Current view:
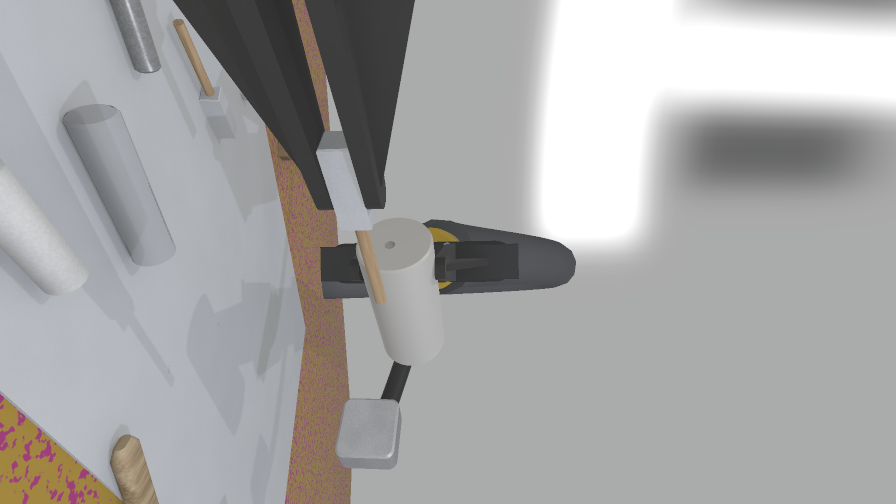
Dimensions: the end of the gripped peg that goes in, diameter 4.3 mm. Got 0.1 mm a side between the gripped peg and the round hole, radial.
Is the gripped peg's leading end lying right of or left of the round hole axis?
left
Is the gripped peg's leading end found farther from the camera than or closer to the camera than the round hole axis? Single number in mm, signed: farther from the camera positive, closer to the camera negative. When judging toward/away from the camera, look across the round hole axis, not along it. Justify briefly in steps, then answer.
Tip at (380, 299), round hole at (389, 244)
Gap along the axis ≈ 2.3 mm
Pushed straight in, it lands at (381, 303)
Its miss has a component of 54.7 px closer to the camera
Scale that way ≈ 1.85 px/mm
Offset = 54.7 / 1.85 = 29.6 mm
Answer: -29.6
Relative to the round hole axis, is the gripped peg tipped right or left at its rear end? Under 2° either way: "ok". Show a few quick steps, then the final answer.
Tip at (380, 299)
50 mm back along its center line: (352, 197)
If it were straight, that would be at (352, 197)
The difference has a component of 0.0 px right
At about 3.42 px/mm, that's 0.0 / 3.42 = 0.0 mm
Its rear end leans asin(0.0 / 50) = 0° that way
Answer: ok
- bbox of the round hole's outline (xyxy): [384, 241, 395, 248]
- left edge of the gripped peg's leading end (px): (375, 300)
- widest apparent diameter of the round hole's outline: 11 px
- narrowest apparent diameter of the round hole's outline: 8 px
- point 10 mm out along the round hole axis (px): (385, 227)
